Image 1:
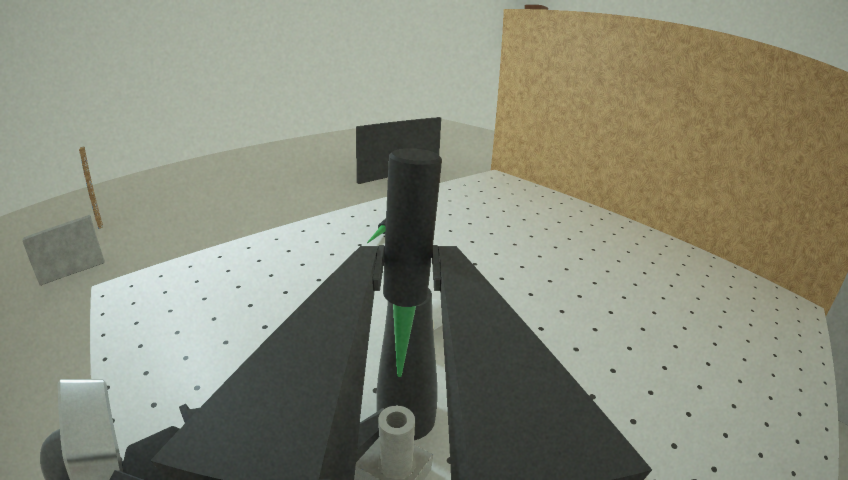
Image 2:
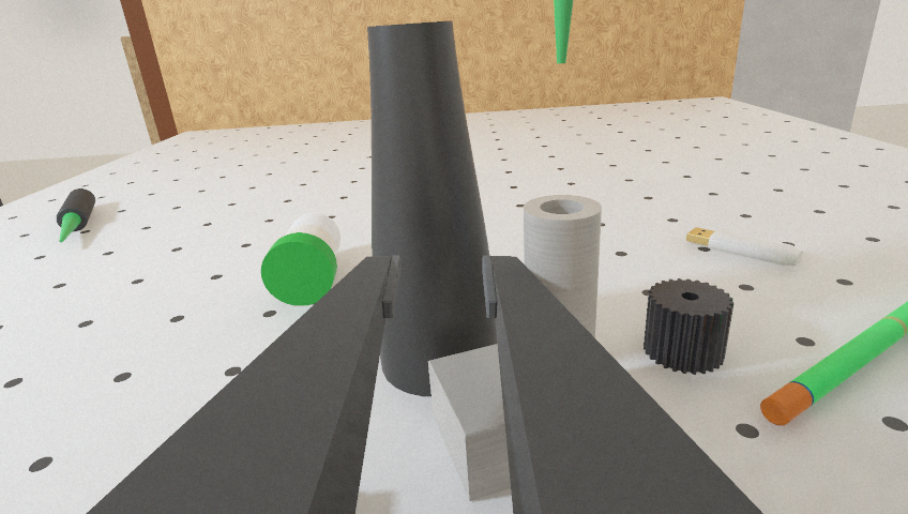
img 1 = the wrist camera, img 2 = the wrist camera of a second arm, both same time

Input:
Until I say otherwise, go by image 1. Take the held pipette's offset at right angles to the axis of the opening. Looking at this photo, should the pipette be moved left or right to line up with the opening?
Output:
It should be moved left.

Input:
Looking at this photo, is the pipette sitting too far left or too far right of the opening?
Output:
It's sitting too far right.

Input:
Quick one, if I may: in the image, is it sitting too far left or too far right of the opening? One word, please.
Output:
right

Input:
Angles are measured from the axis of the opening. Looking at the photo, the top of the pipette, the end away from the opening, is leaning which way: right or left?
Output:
right

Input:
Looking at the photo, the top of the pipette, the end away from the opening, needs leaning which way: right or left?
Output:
left

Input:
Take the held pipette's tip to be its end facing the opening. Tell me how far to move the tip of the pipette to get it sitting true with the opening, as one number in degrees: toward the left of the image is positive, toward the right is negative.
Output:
-2°

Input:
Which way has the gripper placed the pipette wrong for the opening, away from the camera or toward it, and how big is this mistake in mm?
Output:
Away from the camera, 1.6 mm.

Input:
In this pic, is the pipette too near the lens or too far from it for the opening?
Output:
Too far

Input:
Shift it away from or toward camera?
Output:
Toward
